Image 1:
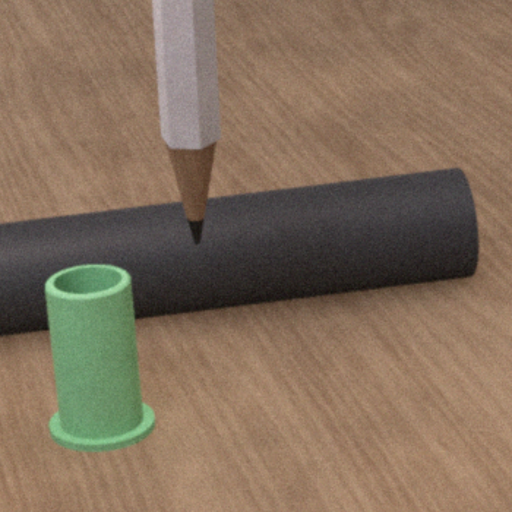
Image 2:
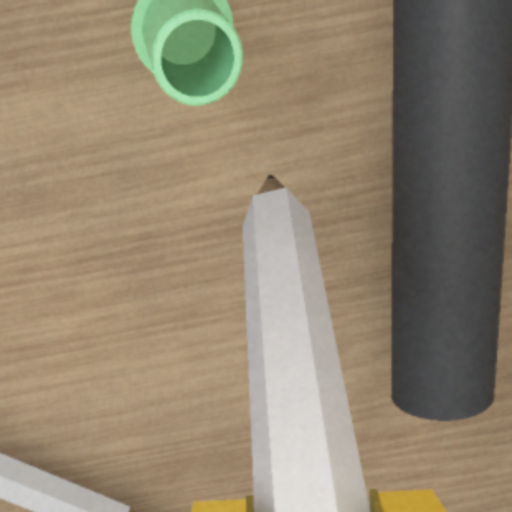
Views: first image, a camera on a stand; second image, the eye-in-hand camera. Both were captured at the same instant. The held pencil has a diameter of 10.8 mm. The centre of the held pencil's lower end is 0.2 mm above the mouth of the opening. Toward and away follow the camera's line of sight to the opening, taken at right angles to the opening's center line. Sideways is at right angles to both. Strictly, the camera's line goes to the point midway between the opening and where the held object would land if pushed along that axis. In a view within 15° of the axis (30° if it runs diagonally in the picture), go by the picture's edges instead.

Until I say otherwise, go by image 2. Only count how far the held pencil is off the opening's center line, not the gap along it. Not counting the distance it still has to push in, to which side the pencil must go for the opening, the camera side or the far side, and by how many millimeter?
To the camera side, 23.7 mm.

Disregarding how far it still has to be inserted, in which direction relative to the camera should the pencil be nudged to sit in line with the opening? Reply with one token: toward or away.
toward
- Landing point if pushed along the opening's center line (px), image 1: (197, 243)
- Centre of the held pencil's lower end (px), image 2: (270, 177)
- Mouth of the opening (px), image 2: (197, 59)
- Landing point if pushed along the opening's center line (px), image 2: (270, 177)

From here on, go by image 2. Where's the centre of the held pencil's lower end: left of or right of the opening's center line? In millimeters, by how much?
1.5 mm right
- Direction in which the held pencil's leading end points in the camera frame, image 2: [0.01, -0.53, 0.85]
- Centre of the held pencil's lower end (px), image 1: (197, 242)
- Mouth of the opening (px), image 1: (87, 280)
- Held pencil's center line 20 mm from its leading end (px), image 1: (191, 143)
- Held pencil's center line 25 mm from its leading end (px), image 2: (276, 228)

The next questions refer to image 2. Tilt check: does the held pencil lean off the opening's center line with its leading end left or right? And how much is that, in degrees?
6.6 deg right

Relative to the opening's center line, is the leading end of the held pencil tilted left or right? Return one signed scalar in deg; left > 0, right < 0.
-6.6
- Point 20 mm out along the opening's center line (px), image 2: (211, 86)

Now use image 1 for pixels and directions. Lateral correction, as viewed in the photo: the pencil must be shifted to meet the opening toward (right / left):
Left

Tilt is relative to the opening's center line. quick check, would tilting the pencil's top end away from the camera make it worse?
no

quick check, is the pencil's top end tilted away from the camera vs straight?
no

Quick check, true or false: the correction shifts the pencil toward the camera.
True

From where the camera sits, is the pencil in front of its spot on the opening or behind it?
behind
